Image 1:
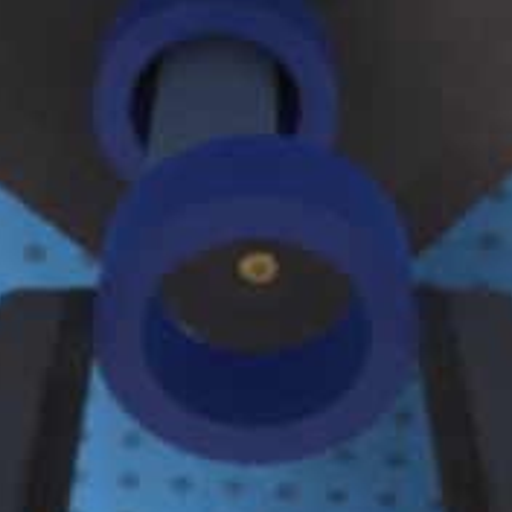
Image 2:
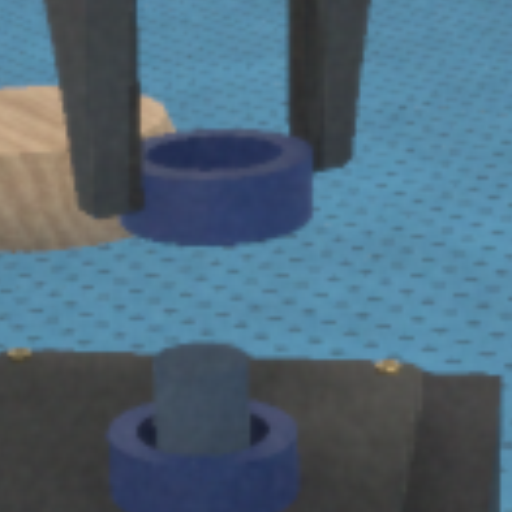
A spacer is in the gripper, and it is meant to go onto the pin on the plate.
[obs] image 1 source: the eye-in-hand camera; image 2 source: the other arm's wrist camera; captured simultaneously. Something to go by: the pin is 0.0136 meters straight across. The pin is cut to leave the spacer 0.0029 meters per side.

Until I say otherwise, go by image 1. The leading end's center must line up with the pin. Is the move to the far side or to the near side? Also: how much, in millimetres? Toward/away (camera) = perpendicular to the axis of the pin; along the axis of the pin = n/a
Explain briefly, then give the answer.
Image 1: leading end at (256, 264), pin at (212, 165)
Image 2: leading end at (215, 218), pin at (200, 358)
Let g be the gap along the axis, d the offset away from image 1's camera, and s the offset to the right in image 1
s ≈ 4.4 mm
In image 1 it looks 8.6 mm out along the axis: 0.53 g + 0.84 d - 0.02 s = 8.6
In image 2 it looks 19.9 mm out along the axis: 0.94 g - 0.29 d + 0.18 s = 19.9
Solving: g = 19.7 mm, d = -2.1 mm
Answer: Far side, 2.1 mm

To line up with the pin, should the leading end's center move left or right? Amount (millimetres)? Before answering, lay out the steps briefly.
Leading end at (256, 264), pin at (212, 165)
Gap along the axis ≈ 19.7 mm
Pushed straight on, it lands at (256, 148)
Its miss has a component of 42.9 px right
Scale that way ≈ 9.64 px/mm
Offset = 42.9 / 9.64 = 4.5 mm
Answer: Left, 4.5 mm

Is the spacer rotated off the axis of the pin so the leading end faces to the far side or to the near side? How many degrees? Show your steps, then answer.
If it were straight, the spacer would be seen about 36° from end-on
It's seen about 36° from end-on
Its rear end leans 36 - 36 = 0°
Answer: 0°
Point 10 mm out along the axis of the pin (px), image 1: (209, 221)
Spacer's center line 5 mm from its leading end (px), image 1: (256, 300)
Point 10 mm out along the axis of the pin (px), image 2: (198, 292)
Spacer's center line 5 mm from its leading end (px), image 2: (214, 184)
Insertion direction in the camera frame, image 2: [0.07, 0.94, 0.32]
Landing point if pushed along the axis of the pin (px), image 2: (218, 347)
